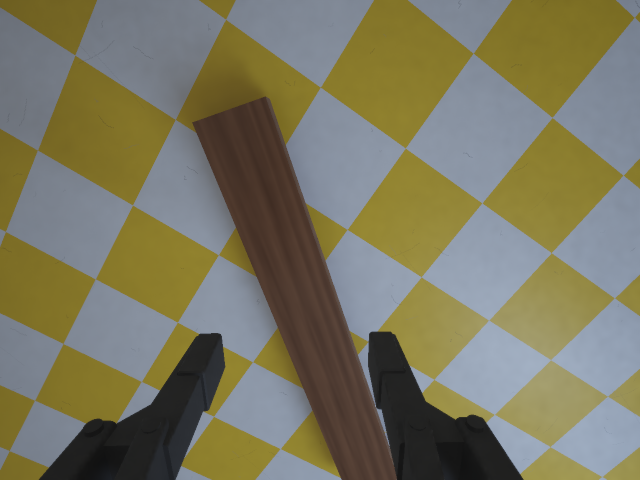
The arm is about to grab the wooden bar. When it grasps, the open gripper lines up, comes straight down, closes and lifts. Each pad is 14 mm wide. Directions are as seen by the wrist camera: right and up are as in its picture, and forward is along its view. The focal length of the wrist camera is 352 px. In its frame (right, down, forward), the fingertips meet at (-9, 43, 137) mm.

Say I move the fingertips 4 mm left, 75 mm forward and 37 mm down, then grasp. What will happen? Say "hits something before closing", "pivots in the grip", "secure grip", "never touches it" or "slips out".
hits something before closing

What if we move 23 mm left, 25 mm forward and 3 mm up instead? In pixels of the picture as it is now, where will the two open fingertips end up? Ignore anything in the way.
(189, 326) and (311, 325)

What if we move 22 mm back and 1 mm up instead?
(205, 369) and (377, 367)
